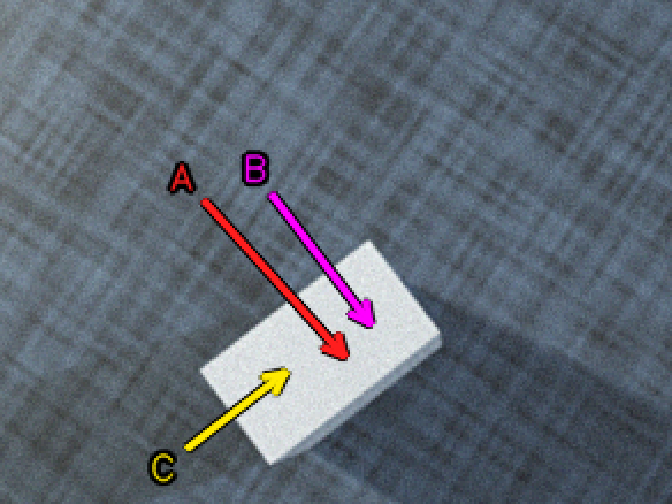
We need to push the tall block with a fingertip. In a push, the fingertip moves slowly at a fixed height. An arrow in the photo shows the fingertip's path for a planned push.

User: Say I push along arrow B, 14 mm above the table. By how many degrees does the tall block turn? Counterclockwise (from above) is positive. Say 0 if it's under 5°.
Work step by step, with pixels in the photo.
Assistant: The push goes from [272, 195] to [369, 323].
In the photo, it goes mostly down.
The center of mass is at [335, 356]. Projected to the push's height, it's at [344, 359].
The push's line passes right of the center of mass.
Pushing down, right of the center of mass, turns it clockwise.
Answer: -22
